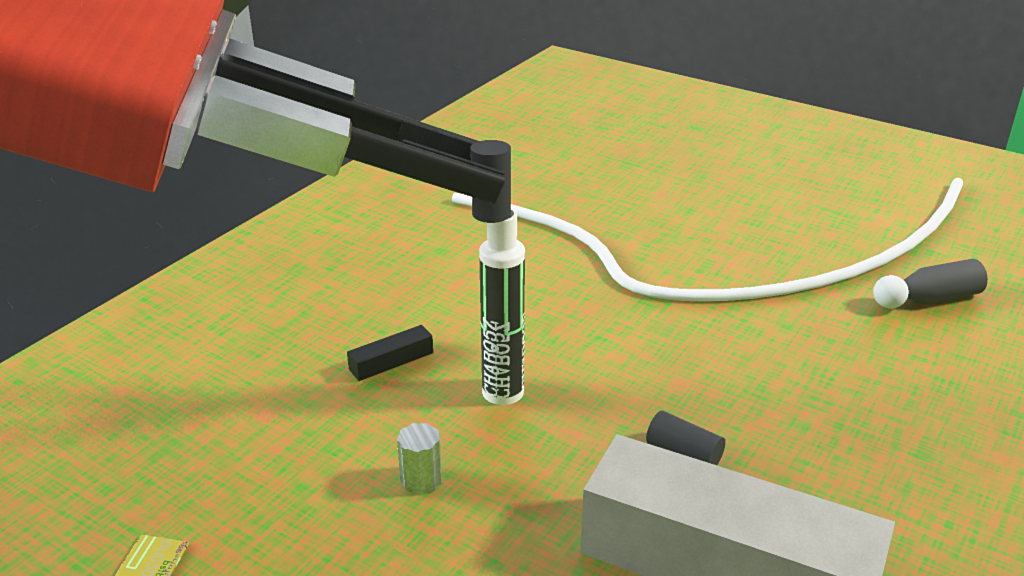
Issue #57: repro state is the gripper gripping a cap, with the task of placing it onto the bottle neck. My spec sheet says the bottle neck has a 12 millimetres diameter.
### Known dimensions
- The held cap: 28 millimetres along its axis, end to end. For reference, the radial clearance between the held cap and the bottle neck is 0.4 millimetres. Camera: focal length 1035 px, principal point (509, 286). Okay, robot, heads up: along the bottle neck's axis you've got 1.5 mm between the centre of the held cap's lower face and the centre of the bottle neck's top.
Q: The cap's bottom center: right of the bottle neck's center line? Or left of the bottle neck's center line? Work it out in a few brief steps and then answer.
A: Bottom at (491, 214), bottle neck at (501, 213)
Gap along the axis ≈ 1.5 mm
Pushed straight on, it lands at (491, 217)
Its miss has a component of 10.2 px left
Scale that way ≈ 2.52 px/mm
Offset = 10.2 / 2.52 = 4.0 mm
So: Left
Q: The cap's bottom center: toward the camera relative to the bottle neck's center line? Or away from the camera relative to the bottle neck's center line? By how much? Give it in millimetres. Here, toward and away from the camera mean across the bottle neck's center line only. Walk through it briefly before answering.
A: Bottom at (491, 214), bottle neck at (501, 213)
Gap along the axis ≈ 1.5 mm
Pushed straight on, it lands at (491, 217)
Its miss has a component of 4.3 px toward the camera
Scale that way ≈ 1.25 px/mm
Offset = 4.3 / 1.25 = 3.4 mm
So: 3.4 mm toward
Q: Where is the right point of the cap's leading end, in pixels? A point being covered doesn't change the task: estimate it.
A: (511, 214)
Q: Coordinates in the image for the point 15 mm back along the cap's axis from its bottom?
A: (491, 179)
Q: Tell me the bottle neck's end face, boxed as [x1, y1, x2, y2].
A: [486, 206, 516, 220]
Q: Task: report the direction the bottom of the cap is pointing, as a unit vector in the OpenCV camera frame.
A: [0.00, 0.87, 0.50]
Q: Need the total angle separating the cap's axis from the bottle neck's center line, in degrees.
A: 4
